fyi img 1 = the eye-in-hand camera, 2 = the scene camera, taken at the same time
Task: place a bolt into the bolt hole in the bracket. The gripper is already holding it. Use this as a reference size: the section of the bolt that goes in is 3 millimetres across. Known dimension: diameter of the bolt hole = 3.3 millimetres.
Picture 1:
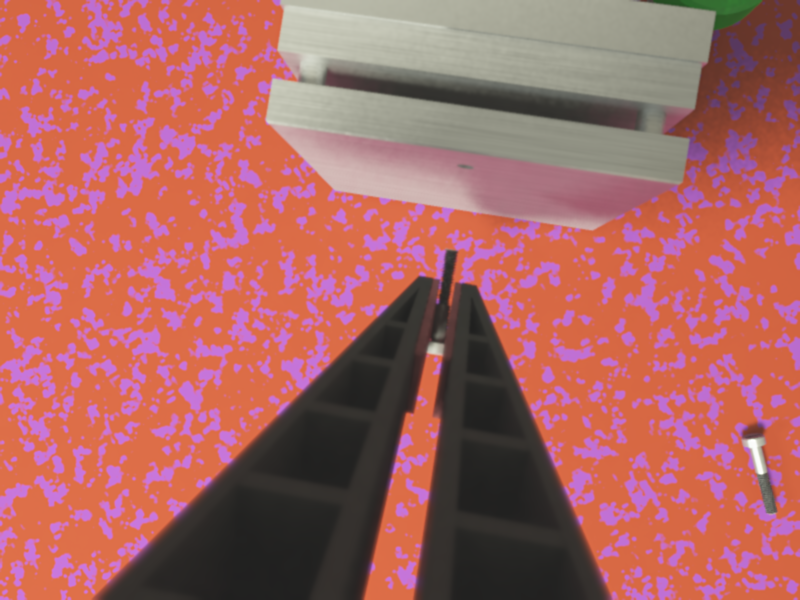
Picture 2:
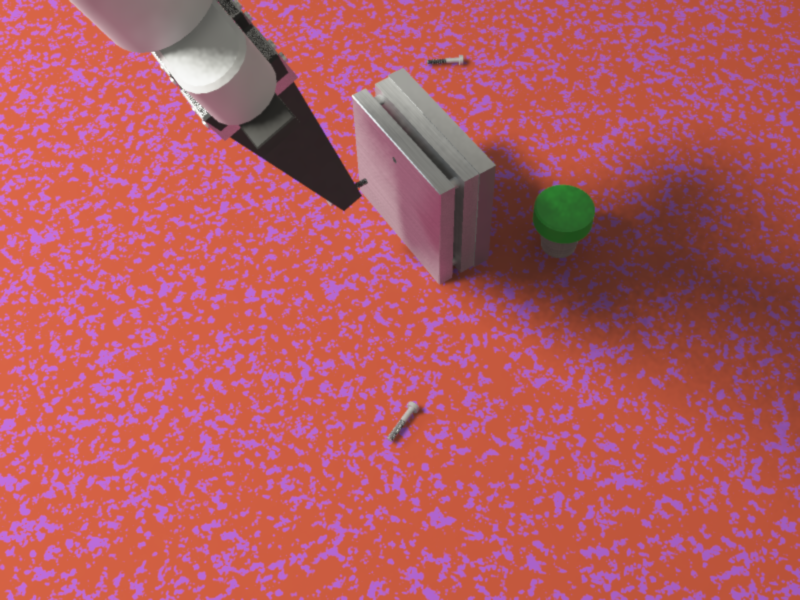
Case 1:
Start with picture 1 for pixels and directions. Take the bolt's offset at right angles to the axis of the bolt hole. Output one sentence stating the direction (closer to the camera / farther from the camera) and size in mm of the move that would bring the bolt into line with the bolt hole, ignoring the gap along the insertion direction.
Move it 4 mm closer to the camera.

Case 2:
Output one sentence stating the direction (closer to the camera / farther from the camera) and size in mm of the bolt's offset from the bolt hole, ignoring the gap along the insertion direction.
The bolt is 4 mm farther from the camera.
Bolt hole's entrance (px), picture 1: (465, 166)
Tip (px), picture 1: (451, 249)
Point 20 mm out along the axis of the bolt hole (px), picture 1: (448, 270)
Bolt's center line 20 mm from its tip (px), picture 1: (436, 350)
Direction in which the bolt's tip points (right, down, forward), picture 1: [0.16, -0.99, 0.00]
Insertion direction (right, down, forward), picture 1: [0.16, -0.99, 0.00]
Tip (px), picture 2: (366, 180)
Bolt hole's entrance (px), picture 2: (394, 160)
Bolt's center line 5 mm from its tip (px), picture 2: (357, 185)
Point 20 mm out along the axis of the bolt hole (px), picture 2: (358, 179)
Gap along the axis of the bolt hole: 16 mm
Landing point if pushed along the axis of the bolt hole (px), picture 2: (394, 165)
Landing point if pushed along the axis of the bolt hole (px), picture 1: (464, 170)

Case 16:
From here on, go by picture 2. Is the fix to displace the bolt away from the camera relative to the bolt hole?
No

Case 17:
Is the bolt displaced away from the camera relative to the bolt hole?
Yes
